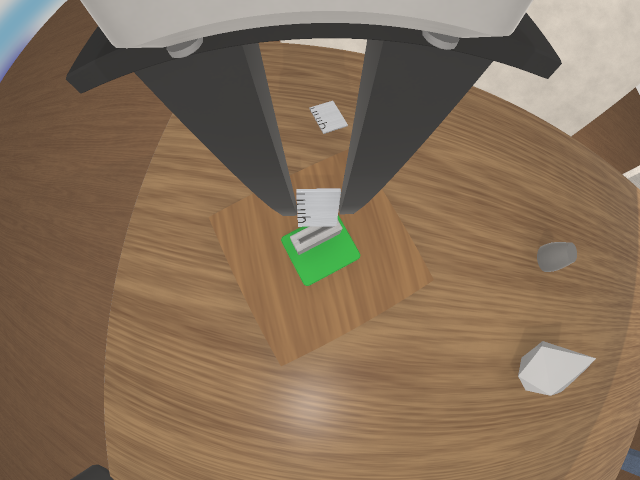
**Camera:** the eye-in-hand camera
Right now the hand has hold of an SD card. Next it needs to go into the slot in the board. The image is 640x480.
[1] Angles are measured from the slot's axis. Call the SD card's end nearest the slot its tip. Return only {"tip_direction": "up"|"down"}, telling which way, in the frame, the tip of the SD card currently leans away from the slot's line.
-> {"tip_direction": "down"}
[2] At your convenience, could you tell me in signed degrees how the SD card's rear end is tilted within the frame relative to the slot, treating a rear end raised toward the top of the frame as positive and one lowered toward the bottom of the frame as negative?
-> +22°
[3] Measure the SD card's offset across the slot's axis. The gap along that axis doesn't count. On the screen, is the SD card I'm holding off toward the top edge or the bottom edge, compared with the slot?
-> top
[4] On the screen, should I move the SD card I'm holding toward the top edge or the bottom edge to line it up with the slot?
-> bottom
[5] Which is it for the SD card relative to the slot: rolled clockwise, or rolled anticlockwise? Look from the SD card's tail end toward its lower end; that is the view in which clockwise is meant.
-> clockwise
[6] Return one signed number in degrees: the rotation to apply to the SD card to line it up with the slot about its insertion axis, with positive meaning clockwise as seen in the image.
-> -26
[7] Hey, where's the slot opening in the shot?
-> [316, 232]
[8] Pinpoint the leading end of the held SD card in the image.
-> [317, 225]
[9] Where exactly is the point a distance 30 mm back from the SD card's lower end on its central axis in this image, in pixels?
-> [318, 192]
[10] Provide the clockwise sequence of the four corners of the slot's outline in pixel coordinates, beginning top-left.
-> [298, 239], [331, 222], [334, 225], [300, 243]
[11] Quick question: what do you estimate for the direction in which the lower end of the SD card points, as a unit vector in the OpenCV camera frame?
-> [-0.03, 0.55, 0.84]
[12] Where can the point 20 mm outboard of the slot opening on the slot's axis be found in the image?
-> [317, 224]
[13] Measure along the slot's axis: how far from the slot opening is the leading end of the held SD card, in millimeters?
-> Unclear when looking along the axis: probably 0 to 19 mm. A look from the side would settle it.
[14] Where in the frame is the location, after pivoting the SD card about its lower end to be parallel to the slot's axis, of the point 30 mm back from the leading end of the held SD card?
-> [318, 210]
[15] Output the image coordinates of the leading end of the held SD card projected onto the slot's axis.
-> [316, 229]
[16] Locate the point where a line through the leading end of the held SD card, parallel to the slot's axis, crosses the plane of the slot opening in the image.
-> [317, 228]
